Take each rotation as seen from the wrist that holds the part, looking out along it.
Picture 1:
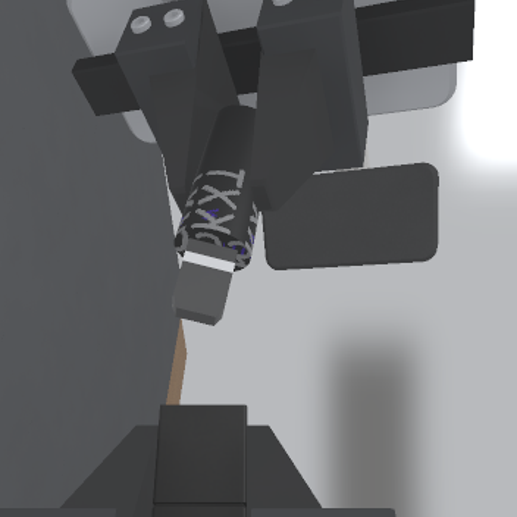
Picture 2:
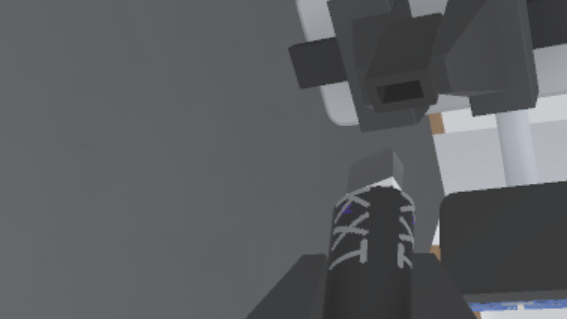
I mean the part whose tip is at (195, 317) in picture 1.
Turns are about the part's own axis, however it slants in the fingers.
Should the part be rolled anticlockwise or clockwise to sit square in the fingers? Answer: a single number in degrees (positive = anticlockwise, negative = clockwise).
-26

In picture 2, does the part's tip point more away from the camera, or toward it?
Away
